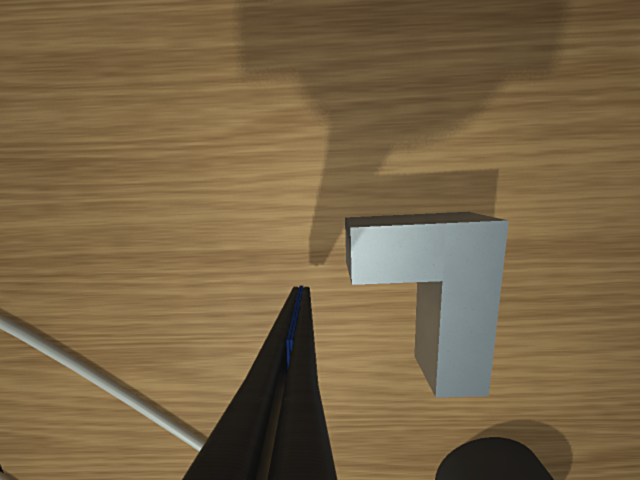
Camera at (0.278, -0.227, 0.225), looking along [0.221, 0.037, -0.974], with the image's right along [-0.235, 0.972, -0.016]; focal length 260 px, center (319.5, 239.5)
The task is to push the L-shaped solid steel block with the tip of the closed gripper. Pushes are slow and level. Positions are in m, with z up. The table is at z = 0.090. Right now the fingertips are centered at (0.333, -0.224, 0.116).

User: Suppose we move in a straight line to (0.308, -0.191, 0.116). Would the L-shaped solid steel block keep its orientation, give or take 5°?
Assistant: No

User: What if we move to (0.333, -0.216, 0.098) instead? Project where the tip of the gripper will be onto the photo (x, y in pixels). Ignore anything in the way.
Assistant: (319, 289)

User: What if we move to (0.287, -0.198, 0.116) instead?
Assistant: (385, 216)

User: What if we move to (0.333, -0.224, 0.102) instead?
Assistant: (304, 288)

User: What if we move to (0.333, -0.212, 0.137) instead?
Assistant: (327, 333)
